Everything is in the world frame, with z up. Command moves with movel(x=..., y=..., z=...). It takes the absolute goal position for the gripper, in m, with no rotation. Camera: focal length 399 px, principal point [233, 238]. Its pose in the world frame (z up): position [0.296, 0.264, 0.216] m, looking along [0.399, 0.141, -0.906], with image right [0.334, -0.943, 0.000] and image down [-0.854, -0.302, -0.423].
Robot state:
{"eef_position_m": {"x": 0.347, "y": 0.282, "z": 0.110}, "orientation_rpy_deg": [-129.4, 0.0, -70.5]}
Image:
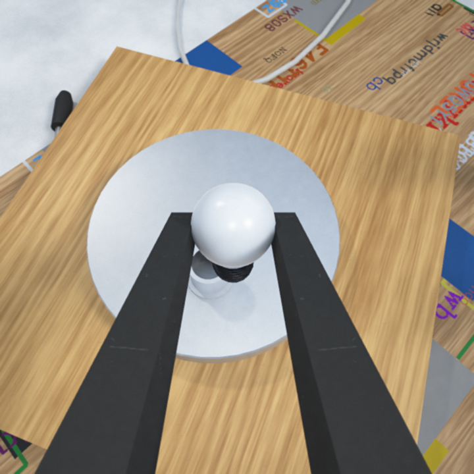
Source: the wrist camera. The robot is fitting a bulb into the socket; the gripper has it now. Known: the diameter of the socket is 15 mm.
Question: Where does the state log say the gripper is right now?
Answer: {"x": 0.347, "y": 0.282, "z": 0.110}

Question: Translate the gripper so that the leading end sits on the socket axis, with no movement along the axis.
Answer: movel(x=0.357, y=0.297, z=0.110)
